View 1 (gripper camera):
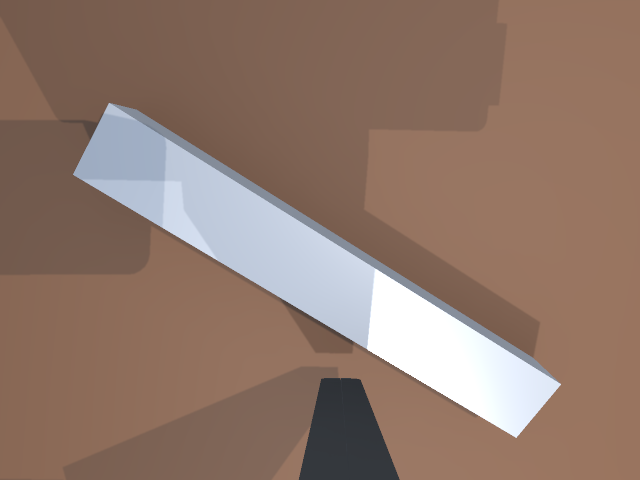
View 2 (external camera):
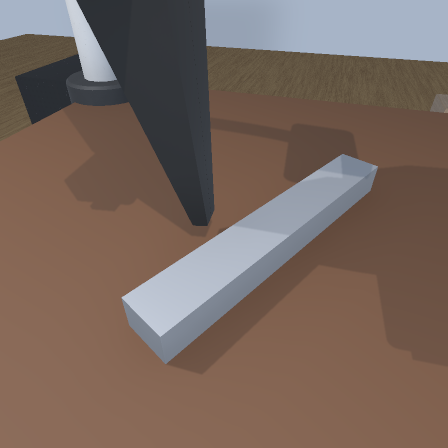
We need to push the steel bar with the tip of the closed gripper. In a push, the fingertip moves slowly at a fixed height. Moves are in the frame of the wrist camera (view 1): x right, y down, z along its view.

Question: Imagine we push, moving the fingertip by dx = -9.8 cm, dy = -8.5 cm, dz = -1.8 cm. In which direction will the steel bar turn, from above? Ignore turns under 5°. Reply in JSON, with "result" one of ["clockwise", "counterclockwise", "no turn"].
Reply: {"result": "no turn"}
